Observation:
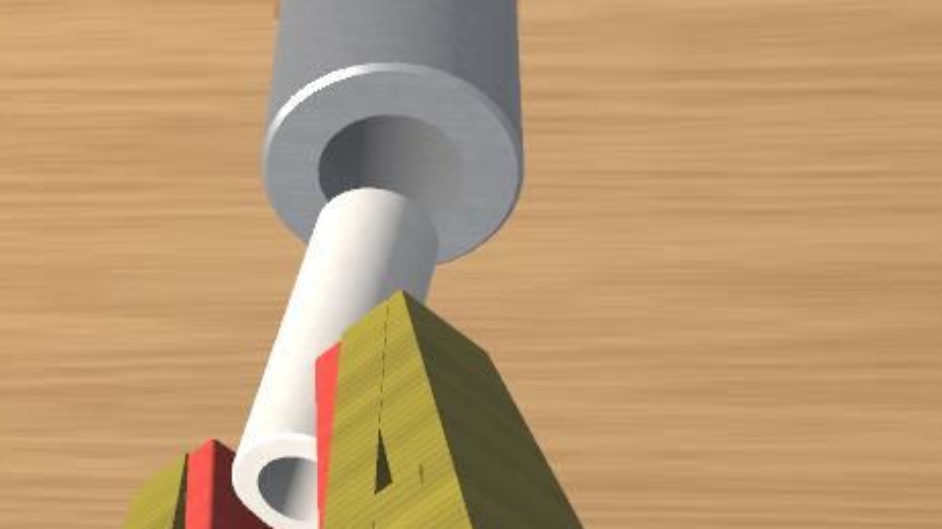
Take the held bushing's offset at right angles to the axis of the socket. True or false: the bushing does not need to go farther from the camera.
False

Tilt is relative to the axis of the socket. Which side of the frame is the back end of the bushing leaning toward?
Left

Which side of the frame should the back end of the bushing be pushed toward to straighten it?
Right

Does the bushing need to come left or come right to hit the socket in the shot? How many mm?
Right, 0.7 mm
